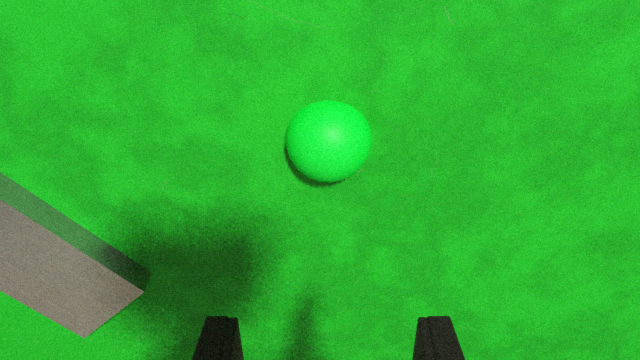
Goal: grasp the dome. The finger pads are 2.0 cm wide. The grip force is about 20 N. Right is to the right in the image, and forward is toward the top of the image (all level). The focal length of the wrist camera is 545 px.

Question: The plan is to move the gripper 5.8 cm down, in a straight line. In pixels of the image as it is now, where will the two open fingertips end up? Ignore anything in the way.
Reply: [267, 184] and [387, 183]

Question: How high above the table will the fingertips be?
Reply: 4.4 cm

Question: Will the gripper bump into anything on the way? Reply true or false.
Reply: false

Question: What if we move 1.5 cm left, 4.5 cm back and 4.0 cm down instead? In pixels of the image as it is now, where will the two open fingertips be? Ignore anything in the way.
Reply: [223, 335] and [335, 335]
